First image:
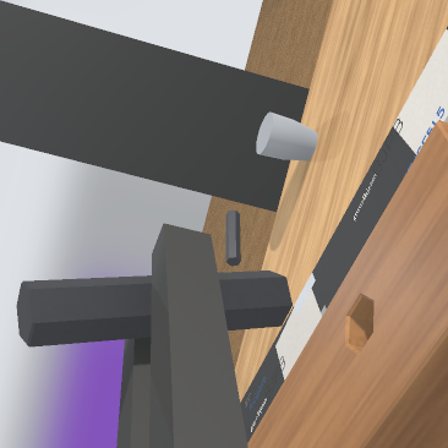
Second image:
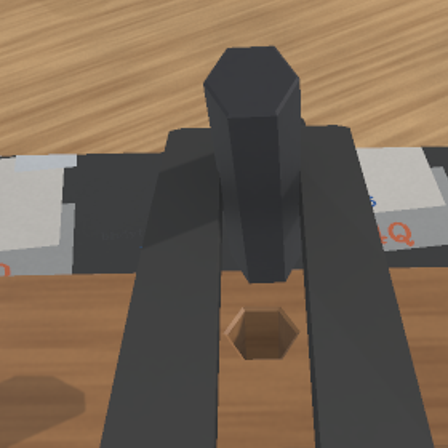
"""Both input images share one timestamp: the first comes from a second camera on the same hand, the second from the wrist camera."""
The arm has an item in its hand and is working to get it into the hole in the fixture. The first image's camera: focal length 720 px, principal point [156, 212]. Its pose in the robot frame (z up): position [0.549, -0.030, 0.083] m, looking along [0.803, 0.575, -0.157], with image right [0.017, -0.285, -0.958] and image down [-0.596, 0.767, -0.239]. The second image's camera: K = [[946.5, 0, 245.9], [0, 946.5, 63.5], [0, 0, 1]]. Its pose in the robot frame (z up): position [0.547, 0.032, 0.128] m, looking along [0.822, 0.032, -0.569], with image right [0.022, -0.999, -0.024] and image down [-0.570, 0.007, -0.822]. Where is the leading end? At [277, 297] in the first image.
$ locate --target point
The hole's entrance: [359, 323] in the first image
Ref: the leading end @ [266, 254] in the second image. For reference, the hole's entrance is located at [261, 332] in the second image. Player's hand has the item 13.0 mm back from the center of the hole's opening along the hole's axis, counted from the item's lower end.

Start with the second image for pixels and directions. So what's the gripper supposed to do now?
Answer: Tilt the item's back end 20.6° away from the camera, pivoting on its leading end. Shift the item 0.7 mm left and 0.5 mm toward the camera. Then slide it straight in.
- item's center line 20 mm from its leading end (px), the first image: [149, 305]
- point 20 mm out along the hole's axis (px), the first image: [229, 293]
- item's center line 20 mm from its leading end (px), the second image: [259, 173]
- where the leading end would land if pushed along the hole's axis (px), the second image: [267, 329]
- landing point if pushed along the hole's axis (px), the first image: [360, 317]
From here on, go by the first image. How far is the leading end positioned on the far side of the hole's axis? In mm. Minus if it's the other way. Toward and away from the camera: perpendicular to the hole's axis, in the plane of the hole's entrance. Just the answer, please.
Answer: -0.1
